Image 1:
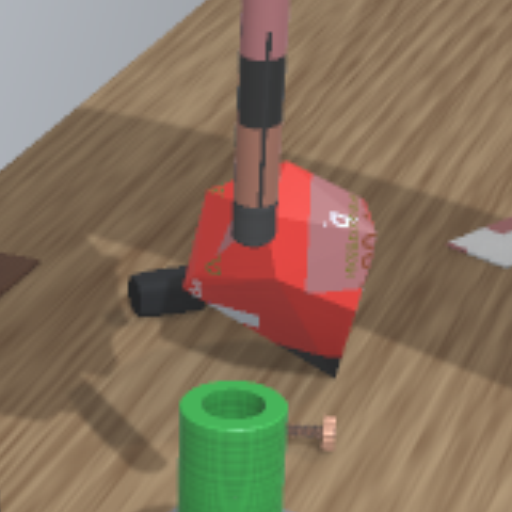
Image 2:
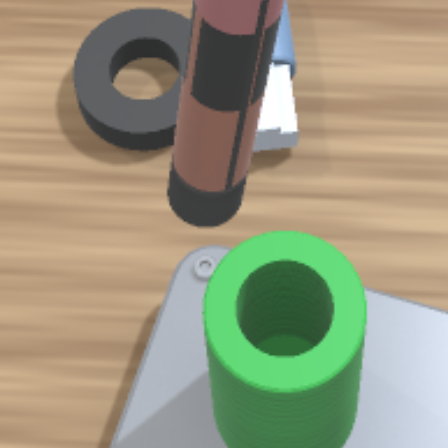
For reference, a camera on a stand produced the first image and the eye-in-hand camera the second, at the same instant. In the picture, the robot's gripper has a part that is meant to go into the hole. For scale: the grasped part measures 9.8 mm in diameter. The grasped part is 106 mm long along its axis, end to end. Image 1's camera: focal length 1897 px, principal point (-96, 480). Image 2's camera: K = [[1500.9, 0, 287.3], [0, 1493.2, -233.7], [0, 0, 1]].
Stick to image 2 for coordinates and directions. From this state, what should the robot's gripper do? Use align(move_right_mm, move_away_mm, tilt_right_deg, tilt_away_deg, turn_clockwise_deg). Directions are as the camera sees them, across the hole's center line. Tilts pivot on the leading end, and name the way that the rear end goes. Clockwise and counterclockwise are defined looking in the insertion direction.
align(10.3, -1.0, -7, -2, 0)
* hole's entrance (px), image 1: (233, 404)
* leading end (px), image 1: (253, 238)
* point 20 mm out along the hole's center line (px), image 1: (236, 324)
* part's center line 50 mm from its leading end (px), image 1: (264, 28)
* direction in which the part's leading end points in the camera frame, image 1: [0.07, 0.79, 0.61]
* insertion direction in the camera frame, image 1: [0.06, 0.86, 0.50]
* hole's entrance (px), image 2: (284, 307)
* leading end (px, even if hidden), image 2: (204, 196)
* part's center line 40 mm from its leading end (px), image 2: (234, 23)
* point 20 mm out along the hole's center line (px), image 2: (284, 251)
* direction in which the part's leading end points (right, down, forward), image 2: [-0.12, 0.69, 0.72]
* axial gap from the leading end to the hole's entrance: 37 mm
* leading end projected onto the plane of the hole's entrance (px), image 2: (214, 305)
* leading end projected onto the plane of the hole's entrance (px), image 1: (247, 384)
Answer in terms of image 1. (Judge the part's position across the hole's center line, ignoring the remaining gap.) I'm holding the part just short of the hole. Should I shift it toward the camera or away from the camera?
I should shift it toward the camera.
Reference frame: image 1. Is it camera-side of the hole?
No.
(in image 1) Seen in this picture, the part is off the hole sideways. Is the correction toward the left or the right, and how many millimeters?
Toward the left, 3 mm
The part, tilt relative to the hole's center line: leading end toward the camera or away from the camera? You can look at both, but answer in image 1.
away
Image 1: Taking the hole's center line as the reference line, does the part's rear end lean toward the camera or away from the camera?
toward
